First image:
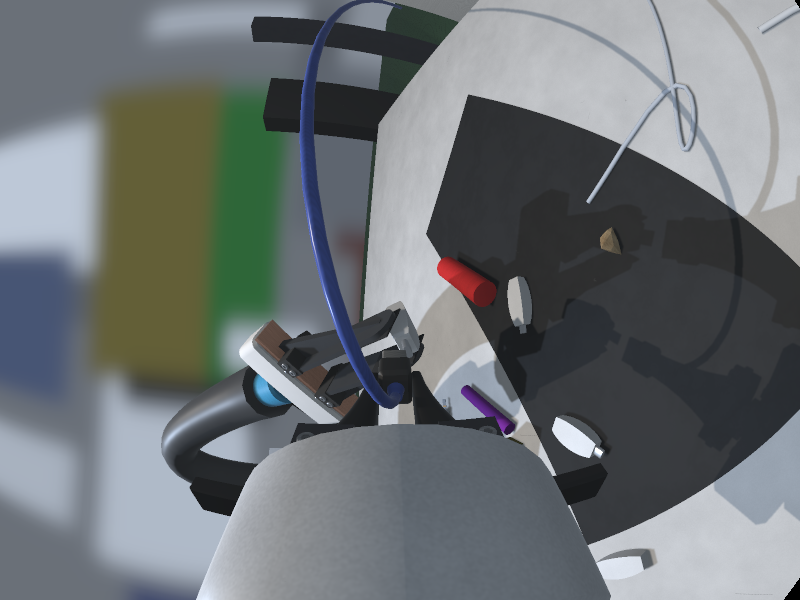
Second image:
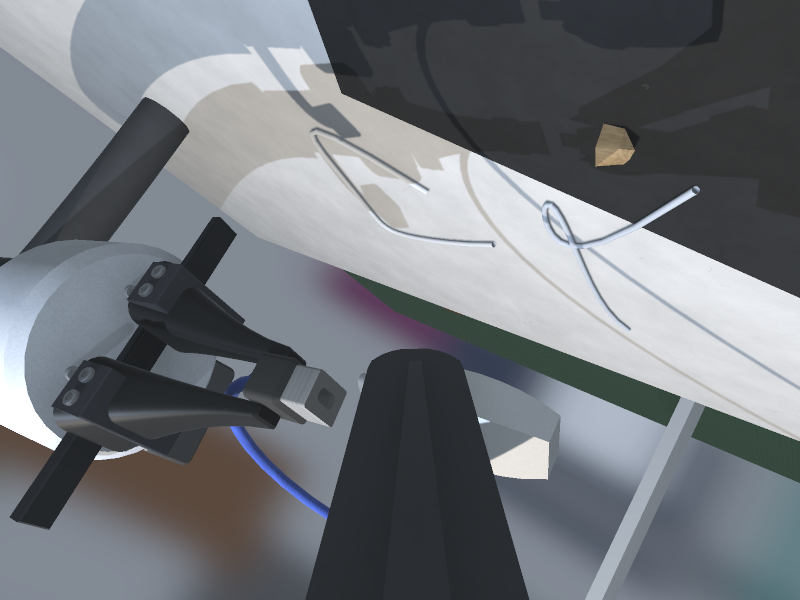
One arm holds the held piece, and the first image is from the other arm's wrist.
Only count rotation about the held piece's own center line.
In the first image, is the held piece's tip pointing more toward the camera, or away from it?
toward
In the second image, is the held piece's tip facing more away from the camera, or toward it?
away
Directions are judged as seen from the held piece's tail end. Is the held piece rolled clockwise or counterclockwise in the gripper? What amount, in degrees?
15° counterclockwise
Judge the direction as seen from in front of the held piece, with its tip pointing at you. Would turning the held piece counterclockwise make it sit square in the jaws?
yes
